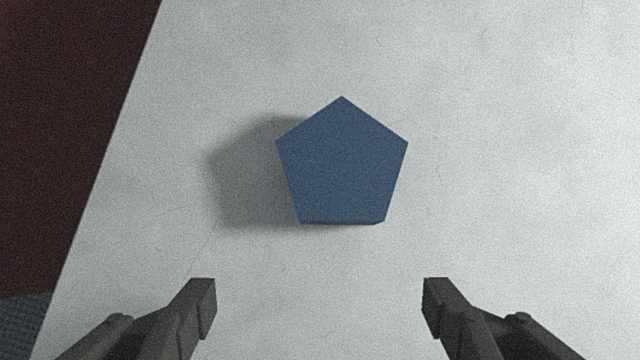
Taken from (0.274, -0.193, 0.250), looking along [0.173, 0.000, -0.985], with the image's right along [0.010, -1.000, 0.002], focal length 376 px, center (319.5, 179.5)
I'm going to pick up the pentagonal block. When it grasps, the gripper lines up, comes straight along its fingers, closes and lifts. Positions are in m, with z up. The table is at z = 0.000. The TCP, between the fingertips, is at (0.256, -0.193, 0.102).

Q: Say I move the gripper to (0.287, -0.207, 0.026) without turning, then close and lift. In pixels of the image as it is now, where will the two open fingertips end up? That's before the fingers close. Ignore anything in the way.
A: (277, 223) and (408, 223)

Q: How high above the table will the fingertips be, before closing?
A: 0.026 m

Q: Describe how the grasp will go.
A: It's held firmly, and lifts cleanly.

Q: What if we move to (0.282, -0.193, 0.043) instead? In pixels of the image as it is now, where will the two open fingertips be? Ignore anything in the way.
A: (248, 231) and (391, 231)

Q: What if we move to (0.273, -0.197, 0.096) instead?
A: (233, 248) and (426, 248)

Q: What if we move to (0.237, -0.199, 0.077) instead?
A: (242, 333) and (421, 332)

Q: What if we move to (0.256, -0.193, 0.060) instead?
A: (239, 283) and (398, 283)
